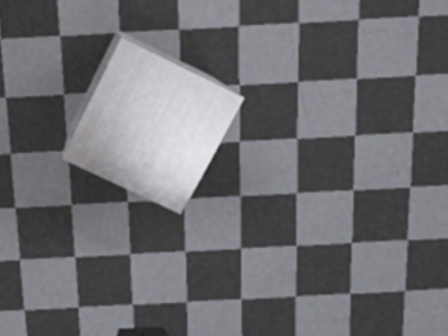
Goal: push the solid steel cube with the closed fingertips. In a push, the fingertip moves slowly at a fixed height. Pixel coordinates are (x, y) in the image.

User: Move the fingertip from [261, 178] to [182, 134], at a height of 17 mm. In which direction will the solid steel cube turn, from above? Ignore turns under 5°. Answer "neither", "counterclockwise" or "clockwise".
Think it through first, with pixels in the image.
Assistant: In the image, it goes mostly left.
The center of mass is at [145, 113].
The push's line passes through the center of mass.
Pushing left, through the center of mass, slides it with almost no turn.
Answer: neither
